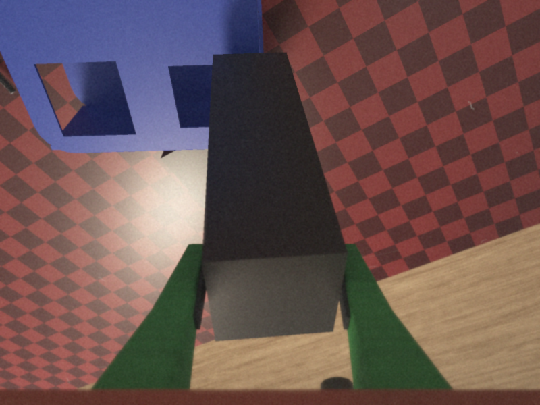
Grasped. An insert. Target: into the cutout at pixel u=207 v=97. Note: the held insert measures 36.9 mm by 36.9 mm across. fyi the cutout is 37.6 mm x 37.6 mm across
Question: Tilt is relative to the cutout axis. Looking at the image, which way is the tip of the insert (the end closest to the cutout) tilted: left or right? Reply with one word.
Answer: left
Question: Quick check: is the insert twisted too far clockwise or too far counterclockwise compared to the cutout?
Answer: clockwise
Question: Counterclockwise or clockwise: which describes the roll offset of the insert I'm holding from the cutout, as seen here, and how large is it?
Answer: Clockwise, 2°.
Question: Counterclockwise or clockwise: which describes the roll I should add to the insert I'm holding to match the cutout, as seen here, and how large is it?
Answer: Counterclockwise, 2°.
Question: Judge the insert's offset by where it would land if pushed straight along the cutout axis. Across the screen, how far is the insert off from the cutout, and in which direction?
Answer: 22.4 mm to the right
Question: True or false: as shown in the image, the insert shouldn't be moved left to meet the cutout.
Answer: False
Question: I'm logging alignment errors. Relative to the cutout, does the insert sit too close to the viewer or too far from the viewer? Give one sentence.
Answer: It sits too close to the viewer.
